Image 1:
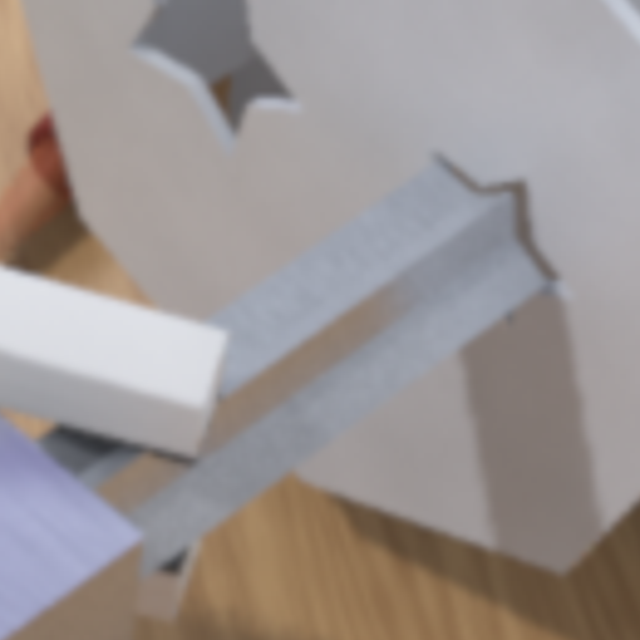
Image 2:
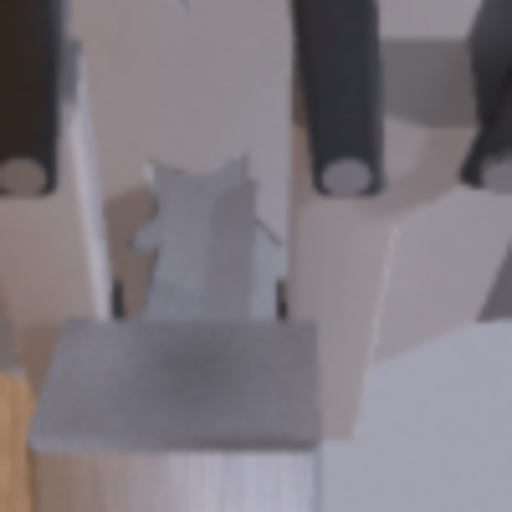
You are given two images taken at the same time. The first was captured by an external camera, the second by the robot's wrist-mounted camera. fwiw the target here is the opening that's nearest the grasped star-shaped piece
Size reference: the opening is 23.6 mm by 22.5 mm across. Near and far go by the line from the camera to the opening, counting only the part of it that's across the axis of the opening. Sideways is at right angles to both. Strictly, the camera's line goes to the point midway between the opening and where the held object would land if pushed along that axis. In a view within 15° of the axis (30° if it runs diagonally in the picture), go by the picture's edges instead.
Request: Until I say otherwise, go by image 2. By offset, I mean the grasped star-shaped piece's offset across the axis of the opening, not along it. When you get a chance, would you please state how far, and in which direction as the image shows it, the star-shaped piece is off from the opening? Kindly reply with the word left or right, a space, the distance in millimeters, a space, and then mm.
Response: right 3 mm

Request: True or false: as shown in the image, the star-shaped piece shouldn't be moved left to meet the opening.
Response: False
